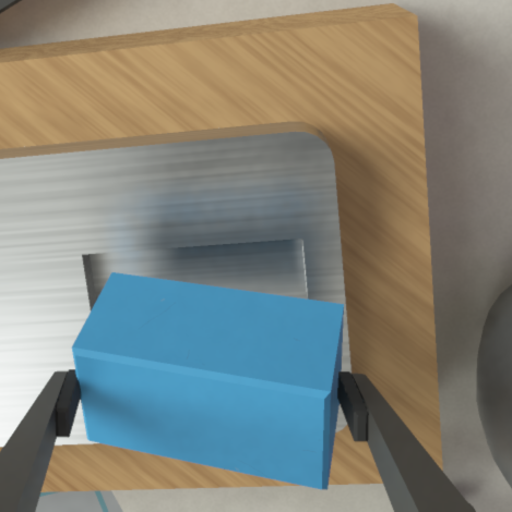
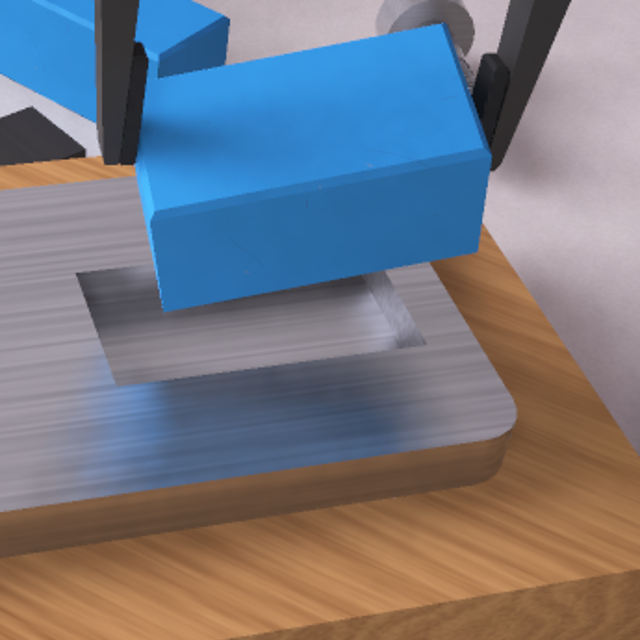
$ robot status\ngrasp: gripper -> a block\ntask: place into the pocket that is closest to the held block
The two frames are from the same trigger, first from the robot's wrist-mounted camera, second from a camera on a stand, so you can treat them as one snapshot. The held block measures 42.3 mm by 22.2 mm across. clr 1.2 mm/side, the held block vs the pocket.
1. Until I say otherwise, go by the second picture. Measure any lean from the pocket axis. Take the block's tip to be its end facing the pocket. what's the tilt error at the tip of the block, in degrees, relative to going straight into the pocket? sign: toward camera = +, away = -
-18°
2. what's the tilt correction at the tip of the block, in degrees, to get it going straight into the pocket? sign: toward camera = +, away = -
+18°
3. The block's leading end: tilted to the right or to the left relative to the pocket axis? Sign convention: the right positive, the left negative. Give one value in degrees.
6
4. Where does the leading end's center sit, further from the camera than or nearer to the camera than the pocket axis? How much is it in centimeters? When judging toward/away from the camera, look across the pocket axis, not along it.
0.32 cm further
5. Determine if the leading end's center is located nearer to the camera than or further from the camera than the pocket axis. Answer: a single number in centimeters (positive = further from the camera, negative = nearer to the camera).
0.32
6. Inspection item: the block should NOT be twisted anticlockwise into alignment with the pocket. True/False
False
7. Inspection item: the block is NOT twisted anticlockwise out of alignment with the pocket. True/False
True
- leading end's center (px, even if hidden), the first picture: [226, 331]
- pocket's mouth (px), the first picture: [196, 302]
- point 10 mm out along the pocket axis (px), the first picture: [193, 325]
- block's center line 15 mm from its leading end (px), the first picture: [206, 390]
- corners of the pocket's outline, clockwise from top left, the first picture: [81, 254], [302, 238], [312, 351], [98, 362]
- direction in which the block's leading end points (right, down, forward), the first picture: [0.31, -0.47, 0.83]
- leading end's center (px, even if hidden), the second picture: [302, 220]
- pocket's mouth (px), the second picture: [248, 308]
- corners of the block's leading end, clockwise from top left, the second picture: [144, 189], [431, 134], [469, 252], [169, 309]
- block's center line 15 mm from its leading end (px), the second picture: [301, 150]
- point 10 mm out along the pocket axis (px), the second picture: [256, 252]
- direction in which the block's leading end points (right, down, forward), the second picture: [0.11, 0.48, 0.87]
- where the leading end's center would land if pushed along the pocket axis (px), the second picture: [290, 300]
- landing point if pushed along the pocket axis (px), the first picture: [227, 297]
